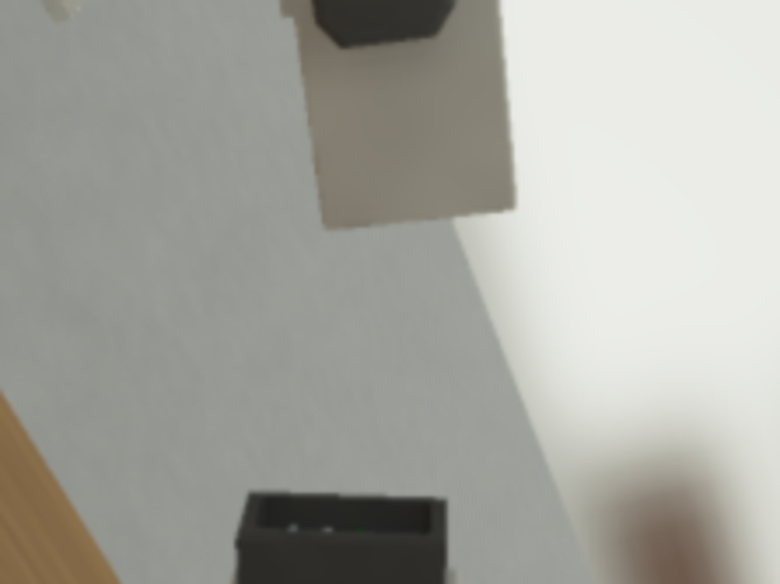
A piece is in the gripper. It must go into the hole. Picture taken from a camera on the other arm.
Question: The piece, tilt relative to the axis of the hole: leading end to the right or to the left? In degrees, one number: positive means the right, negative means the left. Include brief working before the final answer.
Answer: Leading end at (421, 214)
10 mm back along its center line: (406, 82)
If it were straight, that would be at (425, 82)
The difference has a component of 18.6 px to the left
At about 13.36 px/mm, that's 18.6 / 13.36 = 1.4 mm
Its rear end leans asin(1.4 / 10) = 8° that way, so its leading end points to the right
So: 8
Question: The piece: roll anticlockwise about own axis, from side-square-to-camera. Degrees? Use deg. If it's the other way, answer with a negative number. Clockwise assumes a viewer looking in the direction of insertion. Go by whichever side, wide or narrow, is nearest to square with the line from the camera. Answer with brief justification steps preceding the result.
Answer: Across its leading end, its midline runs from (327, 224) to (517, 203)
Square to the camera, that would run from (326, 226) to (517, 202)
So it's rolled about 5° clockwise
So: -5
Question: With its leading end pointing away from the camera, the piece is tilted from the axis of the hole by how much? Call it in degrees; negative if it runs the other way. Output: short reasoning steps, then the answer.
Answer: If it were straight, the piece would be seen about 74° from end-on
It's seen about 78° from end-on
Its rear end leans 78 - 74 = 4° further from the camera, so its leading end points nearer to the camera
So: -4
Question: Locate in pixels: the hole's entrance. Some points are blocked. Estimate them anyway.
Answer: (344, 515)
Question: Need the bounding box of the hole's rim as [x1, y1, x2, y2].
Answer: [253, 496, 432, 534]
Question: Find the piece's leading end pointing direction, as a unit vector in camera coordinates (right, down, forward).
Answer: [0.13, 0.91, 0.40]
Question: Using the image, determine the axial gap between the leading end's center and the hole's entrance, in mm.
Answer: 26.9
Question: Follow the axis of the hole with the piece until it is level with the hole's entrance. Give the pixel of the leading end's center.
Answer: (412, 516)
